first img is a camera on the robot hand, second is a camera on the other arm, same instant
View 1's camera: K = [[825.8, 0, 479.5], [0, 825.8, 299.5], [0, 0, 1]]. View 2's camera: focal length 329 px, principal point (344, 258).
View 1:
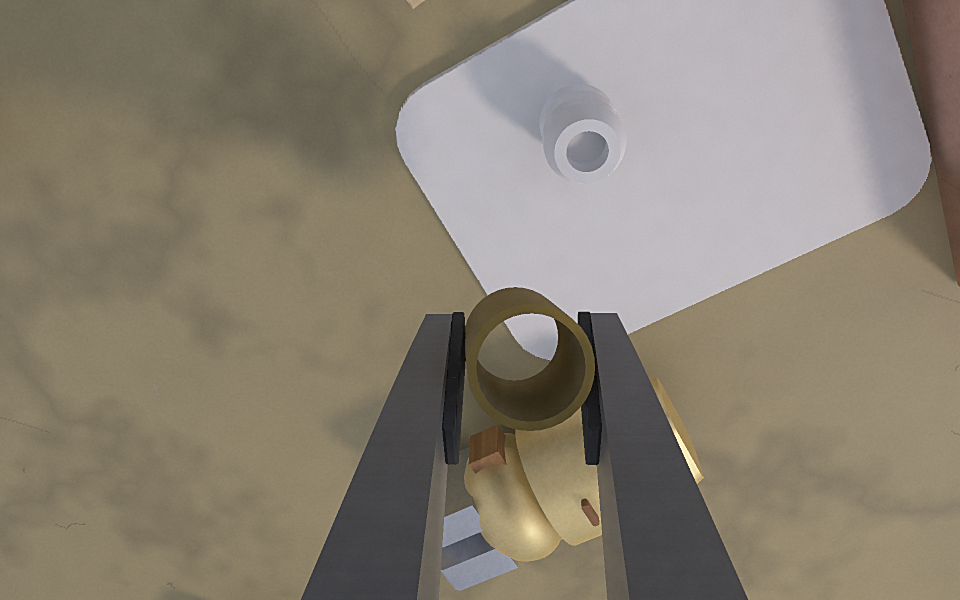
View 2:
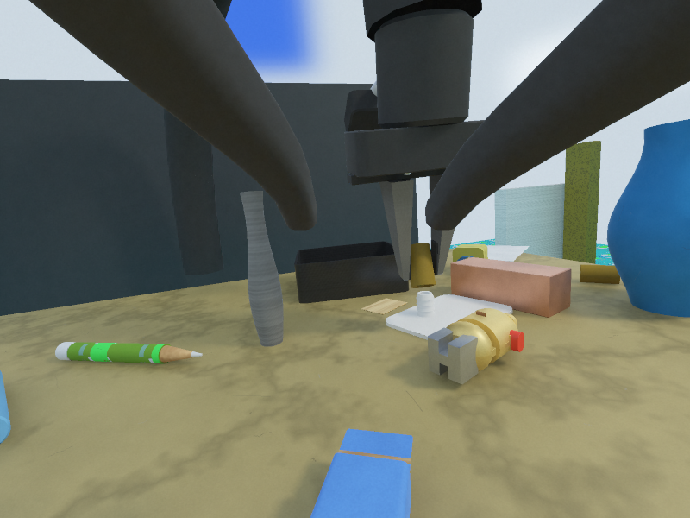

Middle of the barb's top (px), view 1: (587, 151)
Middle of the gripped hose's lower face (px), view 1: (514, 337)
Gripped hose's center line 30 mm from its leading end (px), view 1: (530, 366)
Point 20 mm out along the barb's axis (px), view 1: (600, 190)
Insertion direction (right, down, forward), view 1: [0.01, -0.47, 0.88]
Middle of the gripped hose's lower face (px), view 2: (423, 286)
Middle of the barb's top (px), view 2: (424, 292)
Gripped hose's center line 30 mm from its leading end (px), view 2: (417, 248)
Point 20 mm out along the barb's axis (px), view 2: (423, 270)
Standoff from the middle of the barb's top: 0.0152 m
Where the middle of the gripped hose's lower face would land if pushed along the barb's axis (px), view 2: (424, 305)
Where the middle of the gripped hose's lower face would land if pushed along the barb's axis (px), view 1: (512, 298)

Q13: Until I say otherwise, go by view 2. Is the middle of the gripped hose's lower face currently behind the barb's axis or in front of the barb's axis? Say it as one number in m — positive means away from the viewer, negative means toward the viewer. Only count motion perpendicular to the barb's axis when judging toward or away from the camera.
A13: -0.0328

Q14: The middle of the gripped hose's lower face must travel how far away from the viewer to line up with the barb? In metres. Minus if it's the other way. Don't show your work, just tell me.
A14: 0.0328

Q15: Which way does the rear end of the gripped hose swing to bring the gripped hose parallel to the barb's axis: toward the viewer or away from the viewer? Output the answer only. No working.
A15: Toward

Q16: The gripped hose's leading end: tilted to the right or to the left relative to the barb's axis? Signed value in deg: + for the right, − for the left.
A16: 6

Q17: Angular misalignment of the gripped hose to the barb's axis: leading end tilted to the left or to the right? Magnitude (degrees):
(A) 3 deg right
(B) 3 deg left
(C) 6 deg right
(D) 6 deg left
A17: C

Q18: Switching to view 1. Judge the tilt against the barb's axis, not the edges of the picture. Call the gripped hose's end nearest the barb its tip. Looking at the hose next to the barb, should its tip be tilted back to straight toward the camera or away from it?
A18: Its tip should be tilted back toward the camera.

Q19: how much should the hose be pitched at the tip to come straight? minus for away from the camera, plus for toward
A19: +22°
